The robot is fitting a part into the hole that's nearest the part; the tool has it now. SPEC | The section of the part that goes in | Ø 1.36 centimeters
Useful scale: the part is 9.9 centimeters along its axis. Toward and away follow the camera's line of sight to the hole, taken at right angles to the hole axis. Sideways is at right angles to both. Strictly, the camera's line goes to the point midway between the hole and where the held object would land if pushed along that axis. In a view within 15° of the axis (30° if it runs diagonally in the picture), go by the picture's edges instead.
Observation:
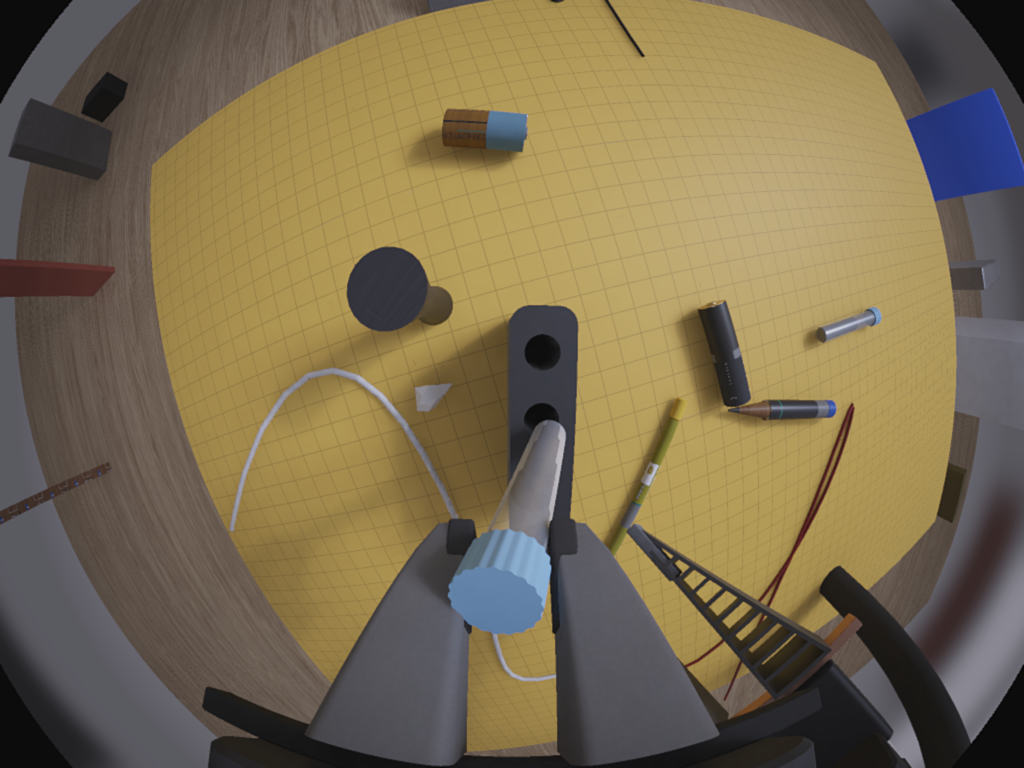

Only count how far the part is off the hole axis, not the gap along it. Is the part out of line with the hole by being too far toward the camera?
No
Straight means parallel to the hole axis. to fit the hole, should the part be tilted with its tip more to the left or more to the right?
left
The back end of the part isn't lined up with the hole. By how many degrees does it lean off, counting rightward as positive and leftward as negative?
-12°
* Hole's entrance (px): (541, 420)
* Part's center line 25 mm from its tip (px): (543, 456)
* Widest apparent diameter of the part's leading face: 29 px
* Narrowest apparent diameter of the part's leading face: 27 px
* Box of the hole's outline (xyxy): [524, 403, 559, 437]
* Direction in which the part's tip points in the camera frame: [0.19, -0.16, 0.97]
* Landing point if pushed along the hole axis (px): (547, 431)
